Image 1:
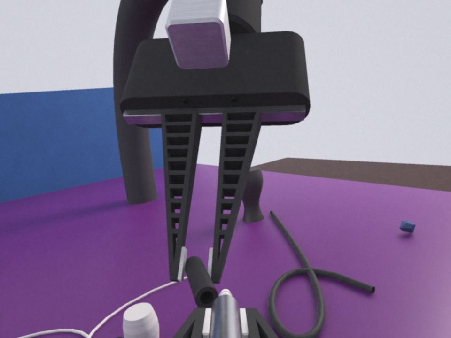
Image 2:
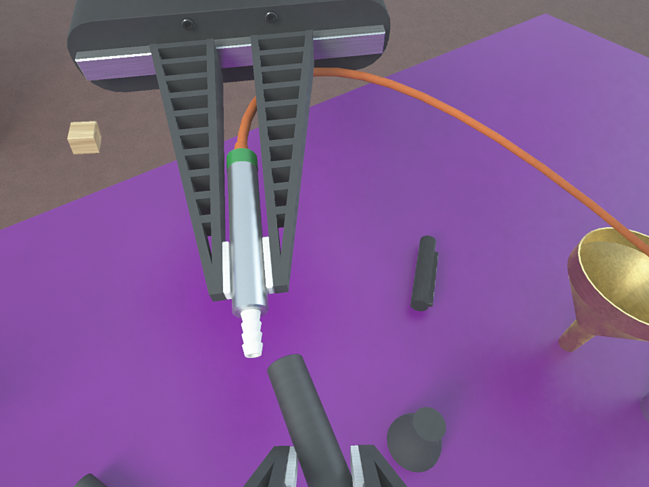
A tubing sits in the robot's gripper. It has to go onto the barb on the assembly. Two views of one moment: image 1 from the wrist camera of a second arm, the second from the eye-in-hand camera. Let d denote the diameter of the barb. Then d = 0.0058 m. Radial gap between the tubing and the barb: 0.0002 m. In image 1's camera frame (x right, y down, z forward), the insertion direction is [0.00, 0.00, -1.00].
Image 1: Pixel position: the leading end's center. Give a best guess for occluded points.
(206, 297)
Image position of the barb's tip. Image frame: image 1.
(225, 294)
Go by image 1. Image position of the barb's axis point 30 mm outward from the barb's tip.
(225, 271)
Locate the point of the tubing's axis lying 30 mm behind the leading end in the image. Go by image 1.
(195, 270)
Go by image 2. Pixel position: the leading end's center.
(284, 363)
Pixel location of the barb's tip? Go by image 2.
(253, 355)
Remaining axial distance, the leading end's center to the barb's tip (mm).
2.8 mm
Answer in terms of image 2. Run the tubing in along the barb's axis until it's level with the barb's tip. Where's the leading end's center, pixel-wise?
(283, 353)
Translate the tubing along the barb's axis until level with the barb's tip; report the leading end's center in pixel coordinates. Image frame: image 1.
(206, 300)
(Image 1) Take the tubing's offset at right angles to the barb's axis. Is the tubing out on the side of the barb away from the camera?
Yes
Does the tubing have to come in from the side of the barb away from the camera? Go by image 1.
Yes
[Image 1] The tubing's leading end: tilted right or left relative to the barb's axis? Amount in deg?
right, 16 deg
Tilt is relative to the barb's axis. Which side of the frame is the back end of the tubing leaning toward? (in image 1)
Left
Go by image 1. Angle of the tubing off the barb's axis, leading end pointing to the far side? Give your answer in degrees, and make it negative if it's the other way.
4
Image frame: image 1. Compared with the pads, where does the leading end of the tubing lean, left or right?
right
